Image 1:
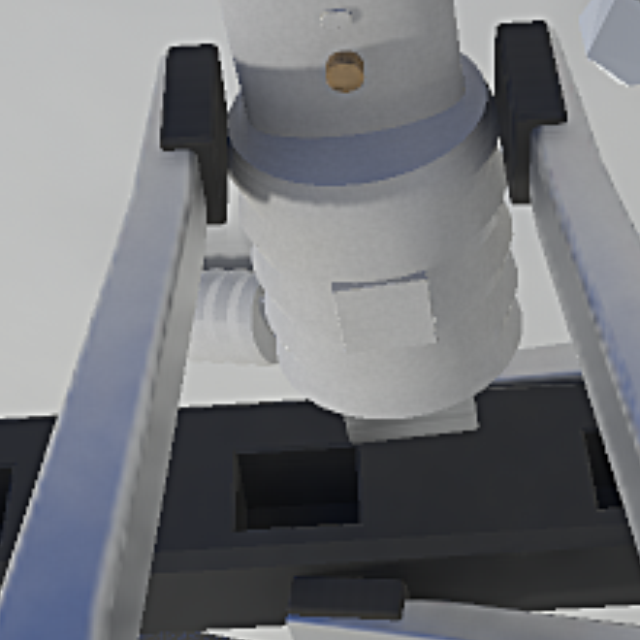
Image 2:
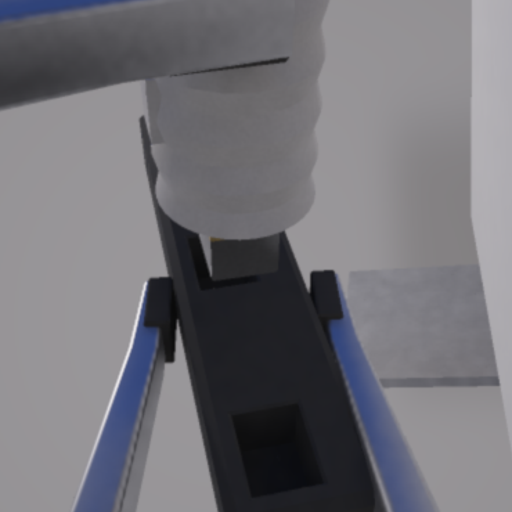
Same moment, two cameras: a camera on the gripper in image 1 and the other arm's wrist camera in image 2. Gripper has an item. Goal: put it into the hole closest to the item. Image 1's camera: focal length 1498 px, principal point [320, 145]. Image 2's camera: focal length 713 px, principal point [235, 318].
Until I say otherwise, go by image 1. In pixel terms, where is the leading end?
[411, 401]

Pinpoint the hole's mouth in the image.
[296, 485]

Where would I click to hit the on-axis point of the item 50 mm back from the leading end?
[364, 153]

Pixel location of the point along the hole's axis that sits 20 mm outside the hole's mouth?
[285, 407]

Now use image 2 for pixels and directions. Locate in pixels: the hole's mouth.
[221, 257]

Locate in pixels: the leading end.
[235, 250]

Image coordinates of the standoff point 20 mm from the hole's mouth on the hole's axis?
[219, 194]

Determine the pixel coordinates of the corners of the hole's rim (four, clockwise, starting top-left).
[187, 236], [241, 228], [258, 279], [200, 289]

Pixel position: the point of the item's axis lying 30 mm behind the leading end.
[234, 121]

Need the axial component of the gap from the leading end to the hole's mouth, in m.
0.0196 m

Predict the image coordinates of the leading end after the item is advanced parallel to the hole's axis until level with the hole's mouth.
[236, 311]

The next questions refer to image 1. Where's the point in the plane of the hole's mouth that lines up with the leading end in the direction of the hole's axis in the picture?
[415, 478]

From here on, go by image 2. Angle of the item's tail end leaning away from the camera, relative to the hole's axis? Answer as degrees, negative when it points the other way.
+5

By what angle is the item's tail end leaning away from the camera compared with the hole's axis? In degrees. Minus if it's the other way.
+5

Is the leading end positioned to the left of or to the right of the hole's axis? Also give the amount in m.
Right, 0.0033 m

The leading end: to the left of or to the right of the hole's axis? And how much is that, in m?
Right, 0.0033 m

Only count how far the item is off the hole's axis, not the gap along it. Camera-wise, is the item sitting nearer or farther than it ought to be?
nearer
